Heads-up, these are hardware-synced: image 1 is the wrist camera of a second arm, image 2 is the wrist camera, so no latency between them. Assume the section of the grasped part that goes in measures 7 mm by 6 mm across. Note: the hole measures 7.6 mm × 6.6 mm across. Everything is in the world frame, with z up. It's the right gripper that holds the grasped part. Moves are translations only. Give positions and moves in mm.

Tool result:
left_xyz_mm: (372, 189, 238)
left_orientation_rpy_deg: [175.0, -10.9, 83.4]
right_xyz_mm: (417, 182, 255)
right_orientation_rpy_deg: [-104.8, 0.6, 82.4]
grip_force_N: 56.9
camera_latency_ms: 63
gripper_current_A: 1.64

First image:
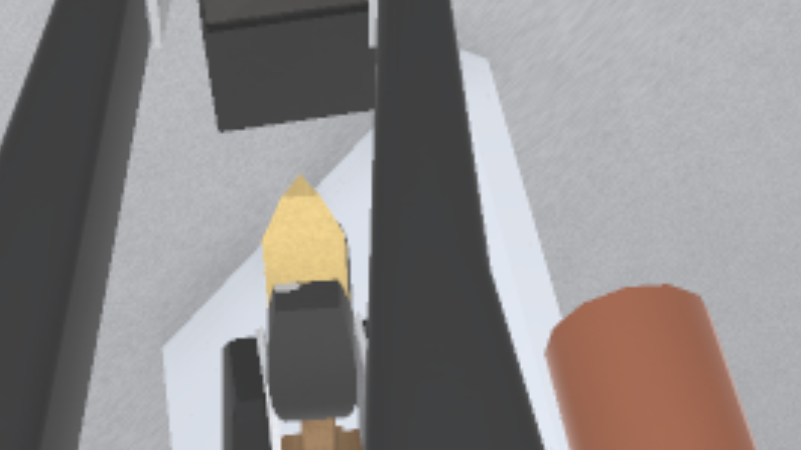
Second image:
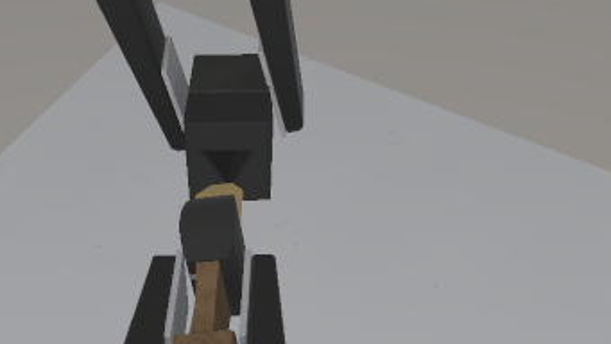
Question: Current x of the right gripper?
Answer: 417
